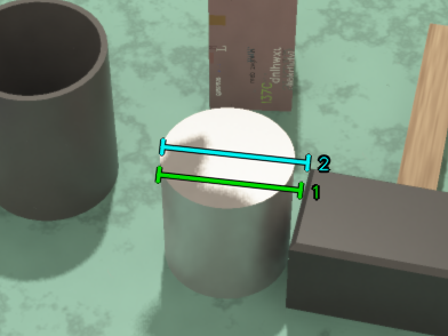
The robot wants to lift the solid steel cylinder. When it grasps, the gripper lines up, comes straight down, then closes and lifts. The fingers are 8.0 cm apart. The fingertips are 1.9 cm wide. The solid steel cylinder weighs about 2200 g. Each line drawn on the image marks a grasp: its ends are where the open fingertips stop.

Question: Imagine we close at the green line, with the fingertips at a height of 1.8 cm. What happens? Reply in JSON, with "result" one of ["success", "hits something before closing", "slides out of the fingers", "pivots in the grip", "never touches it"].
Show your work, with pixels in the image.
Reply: Open fingertips: (158, 174) and (300, 190)
Way in: clear.
The fingers overlap it by 5.8 cm from their tips.
They meet a corner or a slope.
That's too steep for friction to hold.
Answer: {"result": "slides out of the fingers"}
